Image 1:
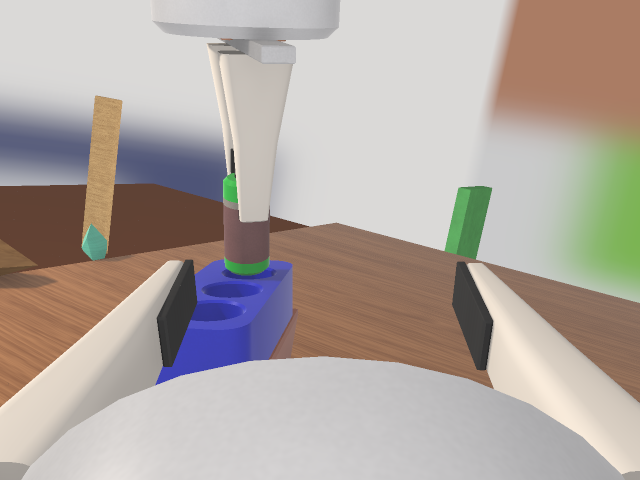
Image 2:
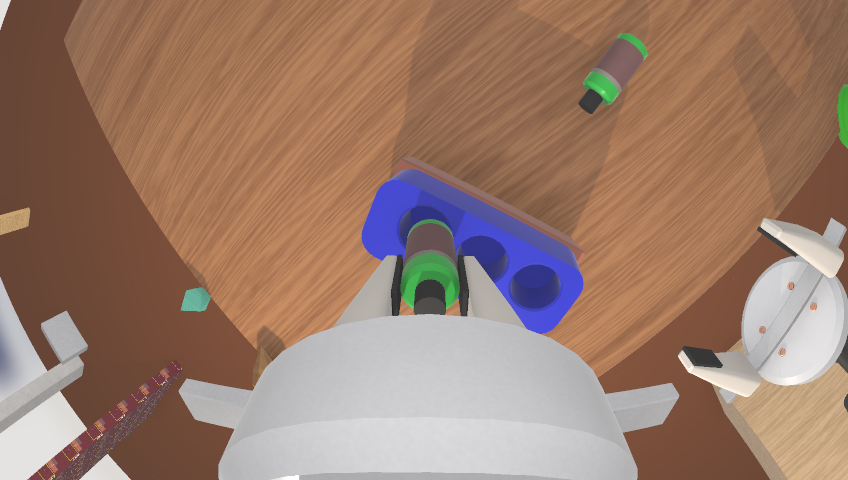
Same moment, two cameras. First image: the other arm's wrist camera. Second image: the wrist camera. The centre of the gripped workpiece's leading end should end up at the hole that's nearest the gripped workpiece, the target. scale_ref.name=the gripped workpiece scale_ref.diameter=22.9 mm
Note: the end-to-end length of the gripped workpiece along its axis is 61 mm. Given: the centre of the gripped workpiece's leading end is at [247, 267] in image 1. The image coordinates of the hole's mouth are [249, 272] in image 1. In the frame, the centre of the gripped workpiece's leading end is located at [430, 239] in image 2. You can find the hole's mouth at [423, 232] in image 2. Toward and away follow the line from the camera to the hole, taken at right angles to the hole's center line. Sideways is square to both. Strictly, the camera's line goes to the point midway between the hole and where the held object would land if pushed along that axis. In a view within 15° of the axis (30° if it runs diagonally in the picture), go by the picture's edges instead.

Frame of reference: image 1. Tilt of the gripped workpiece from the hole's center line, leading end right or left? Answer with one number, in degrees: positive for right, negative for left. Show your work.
Leading end at [247, 267]
20 mm back along its center line: [246, 231]
If it were straight, that would be at [246, 229]
The difference has a component of 0.0 px right
At about 1.98 px/mm, that's 0.0 / 1.98 = 0.0 mm
Its rear end leans asin(0.0 / 20) = 0° that way
Answer: 0

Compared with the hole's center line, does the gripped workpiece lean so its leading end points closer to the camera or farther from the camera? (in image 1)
Farther

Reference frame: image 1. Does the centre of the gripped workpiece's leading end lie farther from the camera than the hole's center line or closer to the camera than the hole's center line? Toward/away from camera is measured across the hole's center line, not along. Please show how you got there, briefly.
Image 1: leading end at [247, 267], hole at [249, 272]
Image 2: leading end at [430, 239], hole at [423, 232]
Let g be the gap along the axis, d the offset away from image 1's camera, and s the offset to the right in image 1
s ≈ -1.1 mm
In image 1 it looks 2.5 mm out along the axis: 0.97 g + 0.24 d = 2.5
In image 2 it looks 4.5 mm across the axis (right is positive): -0.94 d - 0.34 s = 4.5
Solving: g = 3.7 mm, d = -4.4 mm
Answer: Closer

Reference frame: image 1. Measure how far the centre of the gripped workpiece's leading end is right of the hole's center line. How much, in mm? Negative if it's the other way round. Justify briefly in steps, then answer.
Leading end at [247, 267], hole at [249, 272]
Gap along the axis ≈ 3.7 mm
Pushed straight in, it lands at [247, 274]
Its miss has a component of 2.2 px left
Scale that way ≈ 1.92 px/mm
Offset = 2.2 / 1.92 = 1.1 mm
Answer: -1.1
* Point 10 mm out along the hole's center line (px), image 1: [249, 253]
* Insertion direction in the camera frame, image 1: [-0.01, 0.98, 0.18]
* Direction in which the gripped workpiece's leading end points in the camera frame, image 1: [-0.04, 0.93, 0.38]
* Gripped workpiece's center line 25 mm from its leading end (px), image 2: [430, 262]
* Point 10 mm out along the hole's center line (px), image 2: [419, 239]
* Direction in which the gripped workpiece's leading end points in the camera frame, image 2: [0.02, -0.42, 0.91]
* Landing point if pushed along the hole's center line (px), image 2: [431, 236]
